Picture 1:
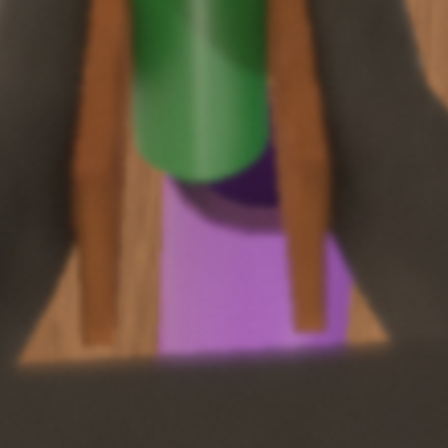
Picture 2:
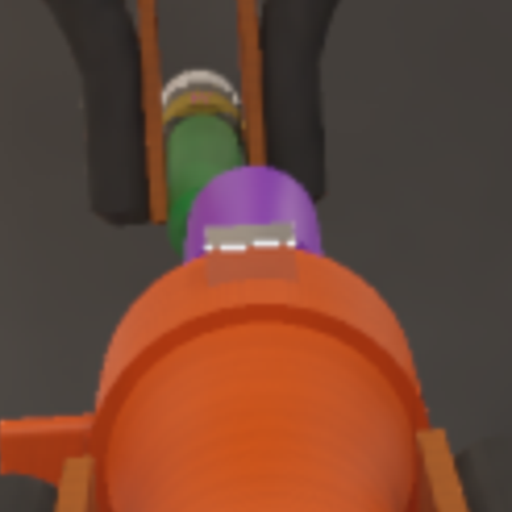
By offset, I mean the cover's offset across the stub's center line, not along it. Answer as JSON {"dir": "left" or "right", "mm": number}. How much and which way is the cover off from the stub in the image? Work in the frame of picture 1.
{"dir": "right", "mm": 4.7}
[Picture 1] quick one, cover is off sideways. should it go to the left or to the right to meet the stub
to the left
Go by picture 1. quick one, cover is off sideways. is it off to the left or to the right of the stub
to the right
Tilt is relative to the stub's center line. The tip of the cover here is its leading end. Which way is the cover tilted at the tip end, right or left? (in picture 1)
Right
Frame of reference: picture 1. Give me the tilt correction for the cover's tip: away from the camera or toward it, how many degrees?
Away from the camera, 4°
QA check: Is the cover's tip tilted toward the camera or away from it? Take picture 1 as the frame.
The tip is tilted 4° toward the camera.
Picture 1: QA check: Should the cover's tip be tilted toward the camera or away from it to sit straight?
The tip should be tilted 4° away from the camera.
